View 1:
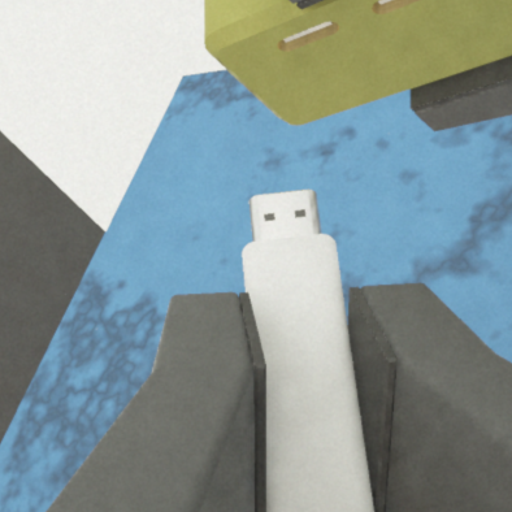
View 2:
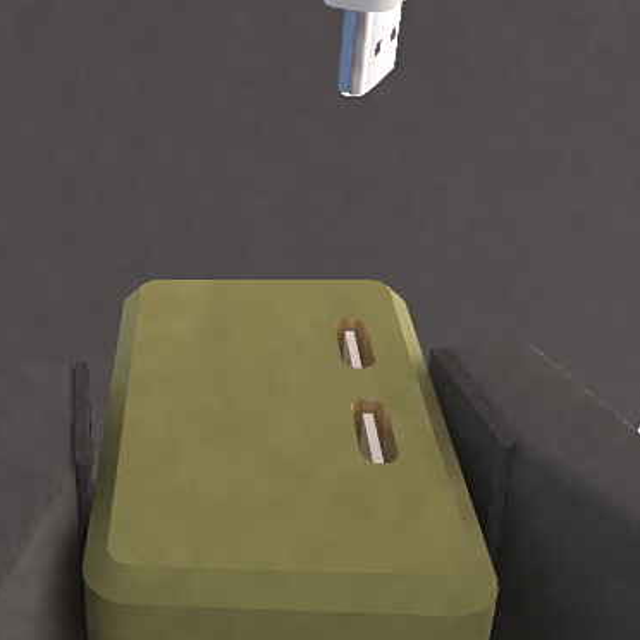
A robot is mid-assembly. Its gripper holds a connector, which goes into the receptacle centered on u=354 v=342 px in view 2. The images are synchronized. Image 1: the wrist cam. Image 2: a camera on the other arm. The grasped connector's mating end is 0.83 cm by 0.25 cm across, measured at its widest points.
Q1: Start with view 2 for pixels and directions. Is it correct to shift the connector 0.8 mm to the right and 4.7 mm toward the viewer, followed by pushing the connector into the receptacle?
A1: Not yet. Tilt the connector's rear end 4 degrees away from the viewer, pivoting on its tip. Roll it 26 degrees anticlockwise, as seen from its rear end. Then make that move, and push it straight in.
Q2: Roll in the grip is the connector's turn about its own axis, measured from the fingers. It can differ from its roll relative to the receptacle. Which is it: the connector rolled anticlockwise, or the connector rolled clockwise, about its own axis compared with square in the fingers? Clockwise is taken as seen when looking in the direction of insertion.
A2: anticlockwise
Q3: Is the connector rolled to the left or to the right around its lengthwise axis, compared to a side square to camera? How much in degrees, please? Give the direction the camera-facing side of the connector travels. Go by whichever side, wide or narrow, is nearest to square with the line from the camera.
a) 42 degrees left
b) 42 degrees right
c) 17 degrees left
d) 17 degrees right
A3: c
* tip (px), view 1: (282,196)
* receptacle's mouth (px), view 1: (307,36)
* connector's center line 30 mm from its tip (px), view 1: (310,439)
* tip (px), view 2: (365,79)
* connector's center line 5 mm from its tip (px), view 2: (372,17)
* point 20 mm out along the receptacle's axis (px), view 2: (372,117)
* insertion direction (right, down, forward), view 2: [0.05, 0.87, 0.49]
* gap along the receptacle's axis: 21.6 mm
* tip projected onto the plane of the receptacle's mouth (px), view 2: (347,315)
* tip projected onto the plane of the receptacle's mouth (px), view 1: (275,50)
